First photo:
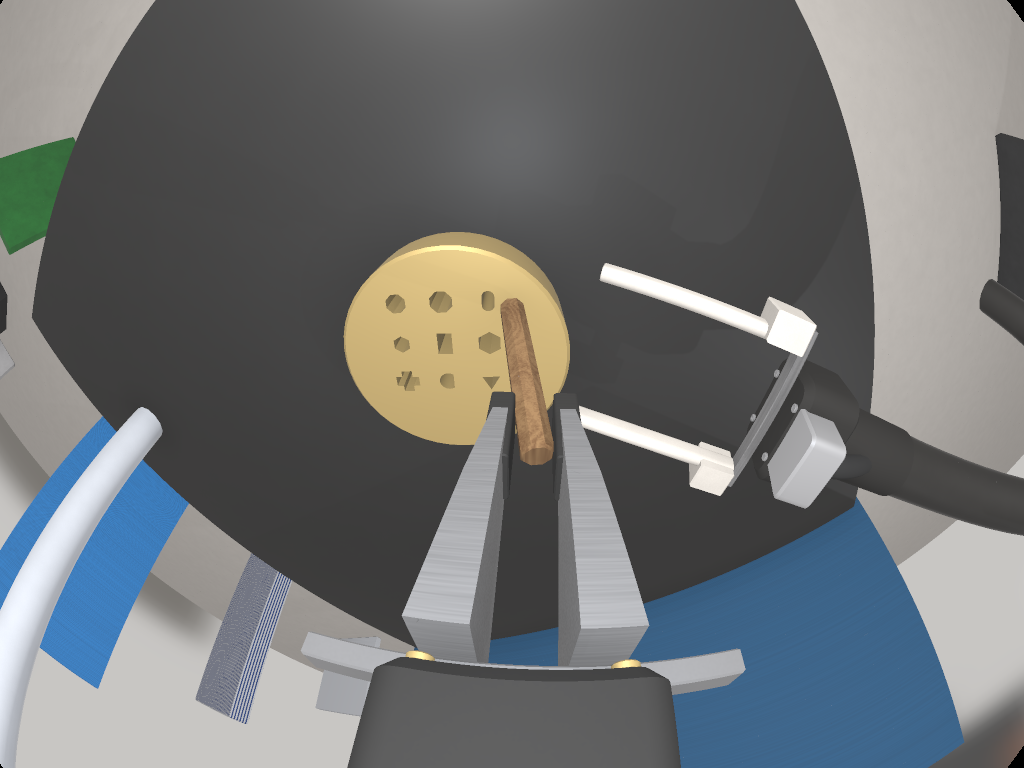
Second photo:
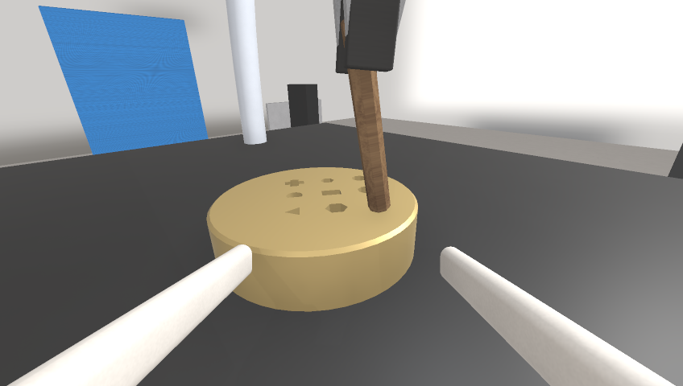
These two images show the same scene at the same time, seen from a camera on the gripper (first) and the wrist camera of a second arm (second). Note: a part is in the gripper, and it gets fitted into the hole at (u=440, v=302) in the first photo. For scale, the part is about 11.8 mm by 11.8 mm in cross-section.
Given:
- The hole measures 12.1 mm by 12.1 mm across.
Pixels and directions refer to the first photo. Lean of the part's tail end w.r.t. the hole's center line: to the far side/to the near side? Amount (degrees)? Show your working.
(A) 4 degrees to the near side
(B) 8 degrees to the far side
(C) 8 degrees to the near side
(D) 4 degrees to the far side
Tip at (511, 307)
50 mm back along its center line: (523, 371)
If it were straight, that would be at (511, 355)
The difference has a component of 14.6 px to the far side
At about 2.11 px/mm, that's 14.6 / 2.11 = 6.9 mm
Its tail end leans asin(6.9 / 50) = 8° that way, so its tip points to the near side
Answer: B
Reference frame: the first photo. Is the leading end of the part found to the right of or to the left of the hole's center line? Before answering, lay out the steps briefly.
Tip at (511, 307), hole at (440, 302)
Gap along the axis ≈ 3.8 mm
Pushed straight in, it lands at (511, 304)
Its miss has a component of 69.9 px right
Scale that way ≈ 1.9 px/mm
Offset = 69.9 / 1.9 = 36.8 mm
Answer: right
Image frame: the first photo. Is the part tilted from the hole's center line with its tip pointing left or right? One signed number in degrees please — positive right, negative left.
-8
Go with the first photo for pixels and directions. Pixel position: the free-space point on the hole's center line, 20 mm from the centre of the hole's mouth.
(433, 318)
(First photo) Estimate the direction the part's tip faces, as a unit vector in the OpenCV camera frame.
[-0.08, -0.69, 0.72]
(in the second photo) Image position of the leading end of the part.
(379, 207)
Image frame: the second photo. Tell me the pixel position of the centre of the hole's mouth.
(366, 189)
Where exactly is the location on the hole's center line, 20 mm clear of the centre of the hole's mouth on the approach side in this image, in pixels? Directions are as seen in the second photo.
(367, 162)
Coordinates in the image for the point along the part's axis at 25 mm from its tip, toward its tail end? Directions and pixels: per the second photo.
(374, 168)
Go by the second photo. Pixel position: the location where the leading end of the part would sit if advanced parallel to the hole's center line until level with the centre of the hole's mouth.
(379, 213)
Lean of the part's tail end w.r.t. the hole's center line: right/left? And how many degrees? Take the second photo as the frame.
8 degrees left
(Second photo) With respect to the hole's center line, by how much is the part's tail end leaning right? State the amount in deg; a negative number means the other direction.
-8
